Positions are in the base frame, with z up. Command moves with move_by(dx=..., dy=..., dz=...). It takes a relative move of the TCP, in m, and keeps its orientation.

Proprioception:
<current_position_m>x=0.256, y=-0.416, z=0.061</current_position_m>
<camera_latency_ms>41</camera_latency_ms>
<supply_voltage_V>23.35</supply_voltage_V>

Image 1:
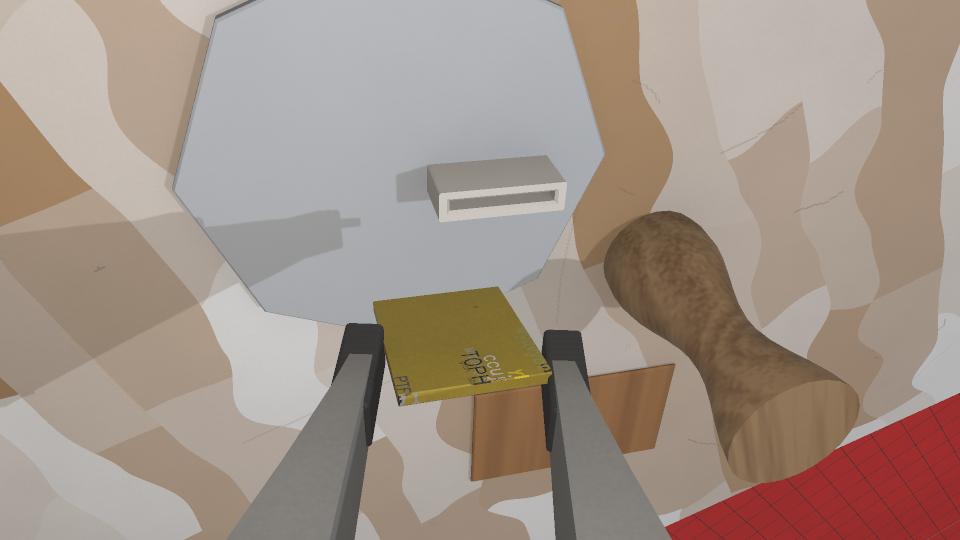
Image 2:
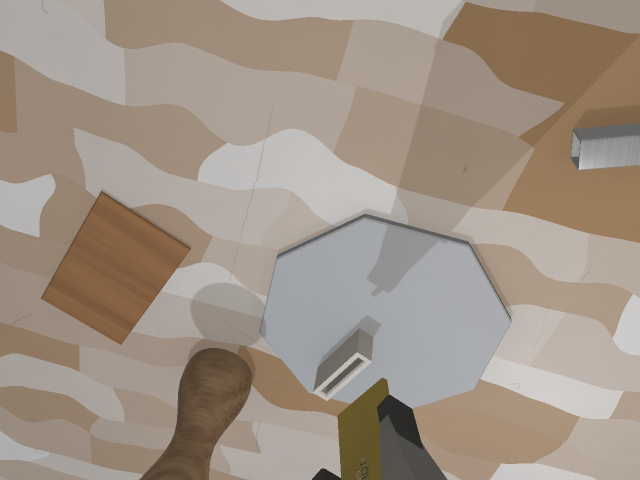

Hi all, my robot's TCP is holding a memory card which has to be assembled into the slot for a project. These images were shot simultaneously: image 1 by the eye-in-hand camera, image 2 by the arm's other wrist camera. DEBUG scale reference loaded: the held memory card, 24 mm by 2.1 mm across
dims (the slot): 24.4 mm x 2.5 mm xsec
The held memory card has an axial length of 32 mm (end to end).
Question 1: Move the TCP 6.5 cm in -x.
move_by(dx=-0.065, dy=0.000, dz=0.000)
